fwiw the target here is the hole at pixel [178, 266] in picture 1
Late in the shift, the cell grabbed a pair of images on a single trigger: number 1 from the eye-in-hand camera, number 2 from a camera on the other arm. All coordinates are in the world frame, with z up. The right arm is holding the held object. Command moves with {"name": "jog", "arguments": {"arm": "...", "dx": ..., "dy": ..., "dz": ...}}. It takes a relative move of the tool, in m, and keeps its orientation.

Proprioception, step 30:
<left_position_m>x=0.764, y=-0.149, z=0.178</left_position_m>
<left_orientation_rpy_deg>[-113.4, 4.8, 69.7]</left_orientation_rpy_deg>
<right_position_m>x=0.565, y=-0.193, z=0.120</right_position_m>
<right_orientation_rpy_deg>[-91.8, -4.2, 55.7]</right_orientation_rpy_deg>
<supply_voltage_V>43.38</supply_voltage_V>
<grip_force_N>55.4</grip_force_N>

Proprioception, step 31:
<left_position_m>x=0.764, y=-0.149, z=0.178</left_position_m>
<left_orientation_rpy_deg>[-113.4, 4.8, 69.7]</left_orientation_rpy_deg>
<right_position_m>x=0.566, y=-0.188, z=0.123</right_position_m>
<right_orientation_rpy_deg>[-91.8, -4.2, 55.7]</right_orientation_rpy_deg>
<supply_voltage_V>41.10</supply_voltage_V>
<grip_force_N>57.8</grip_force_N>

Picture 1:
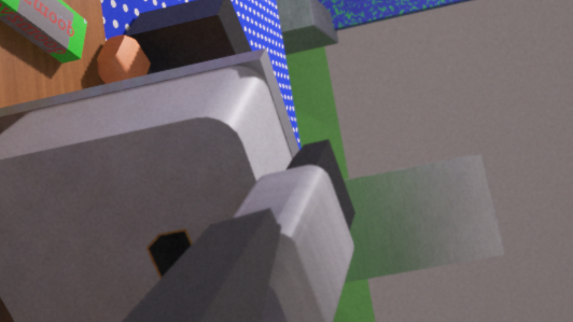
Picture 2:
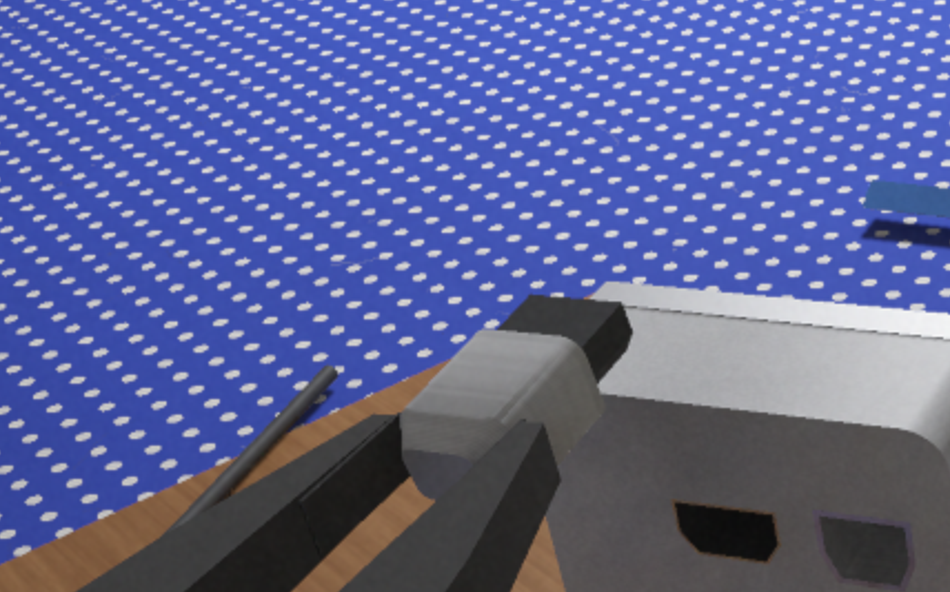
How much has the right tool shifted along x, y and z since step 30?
x=0.001, y=0.005, z=0.003

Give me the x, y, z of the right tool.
x=0.566, y=-0.188, z=0.123

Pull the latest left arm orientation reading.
[-113.4, 4.8, 69.7]
